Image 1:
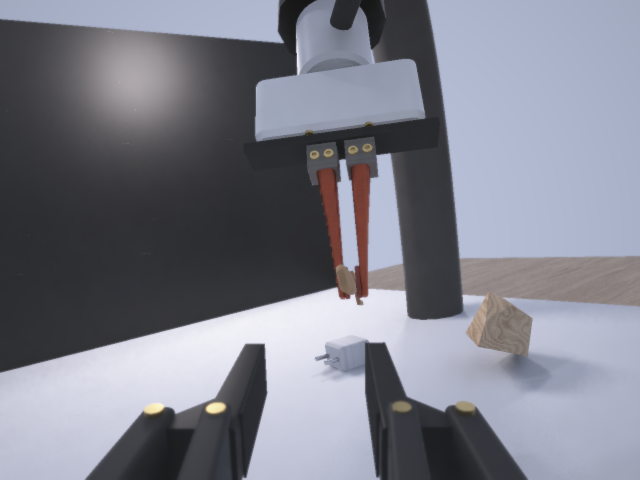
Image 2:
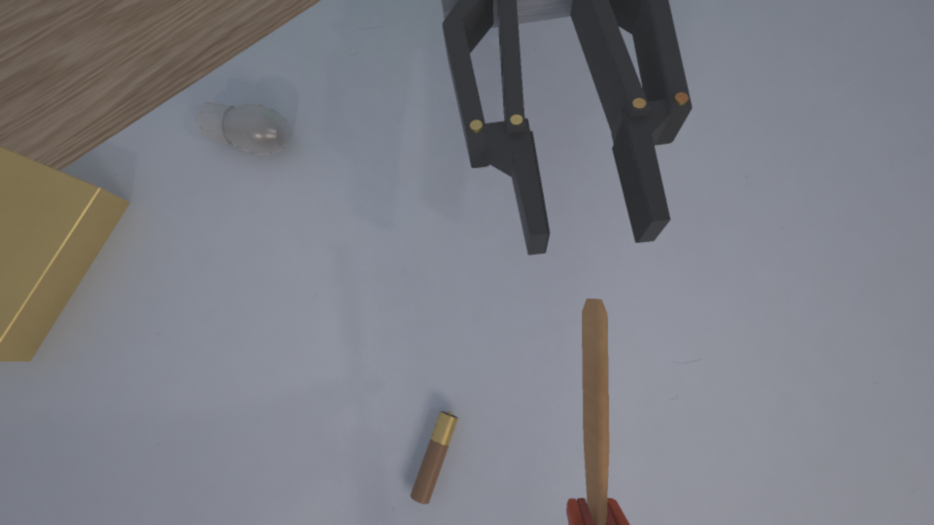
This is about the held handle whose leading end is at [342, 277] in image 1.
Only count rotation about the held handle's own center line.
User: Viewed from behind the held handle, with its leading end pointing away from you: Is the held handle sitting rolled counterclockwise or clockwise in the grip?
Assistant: Clockwise
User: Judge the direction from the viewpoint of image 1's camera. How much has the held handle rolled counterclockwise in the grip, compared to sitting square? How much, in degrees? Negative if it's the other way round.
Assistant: 8
